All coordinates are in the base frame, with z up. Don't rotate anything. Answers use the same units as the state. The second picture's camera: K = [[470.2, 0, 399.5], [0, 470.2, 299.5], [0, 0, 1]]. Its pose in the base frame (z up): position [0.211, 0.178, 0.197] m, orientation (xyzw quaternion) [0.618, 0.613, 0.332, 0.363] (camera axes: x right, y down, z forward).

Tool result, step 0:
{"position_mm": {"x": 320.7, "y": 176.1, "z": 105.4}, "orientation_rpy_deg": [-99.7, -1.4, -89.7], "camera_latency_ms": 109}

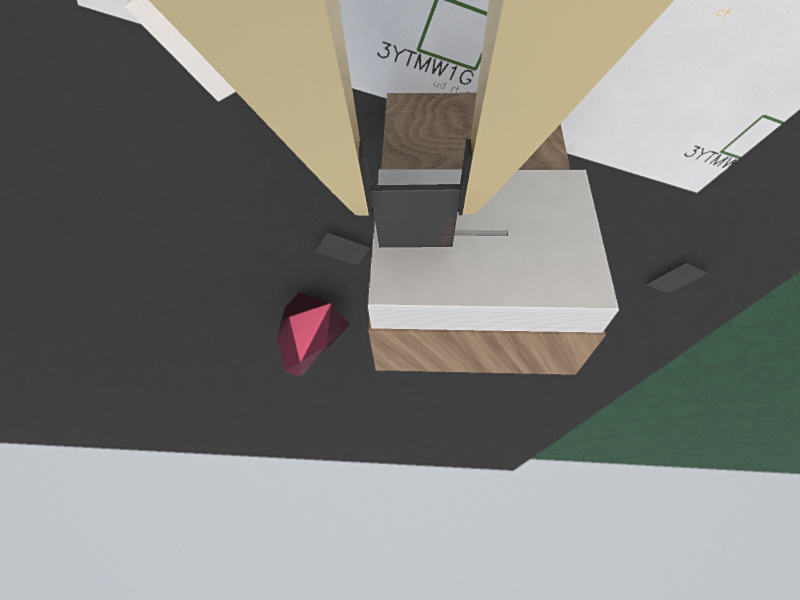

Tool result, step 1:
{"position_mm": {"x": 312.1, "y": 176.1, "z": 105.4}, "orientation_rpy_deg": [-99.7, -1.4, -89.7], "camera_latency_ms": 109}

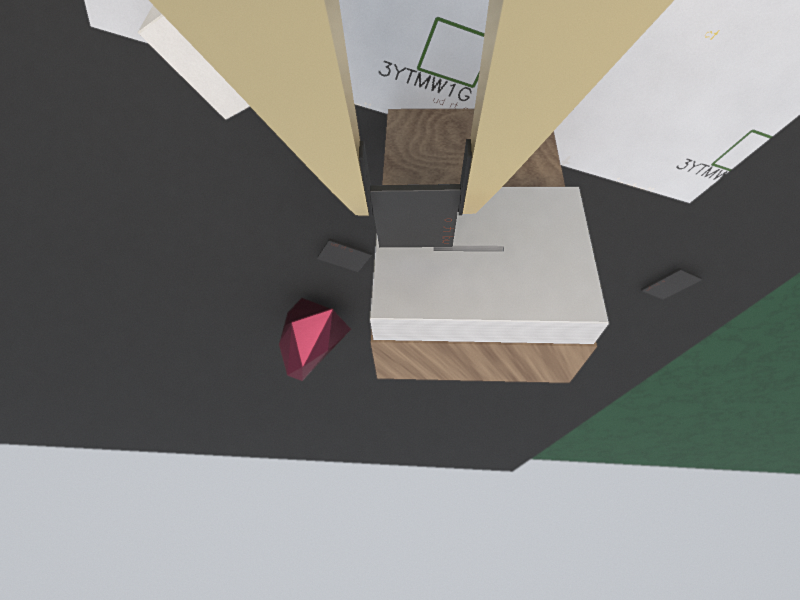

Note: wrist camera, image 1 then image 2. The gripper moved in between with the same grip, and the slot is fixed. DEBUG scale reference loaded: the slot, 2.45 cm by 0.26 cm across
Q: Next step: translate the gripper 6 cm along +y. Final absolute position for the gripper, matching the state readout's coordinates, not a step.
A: {"x": 312.1, "y": 236.1, "z": 105.4}
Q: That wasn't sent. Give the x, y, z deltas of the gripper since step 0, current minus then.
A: {"x": -8.6, "y": 0.0, "z": 0.0}
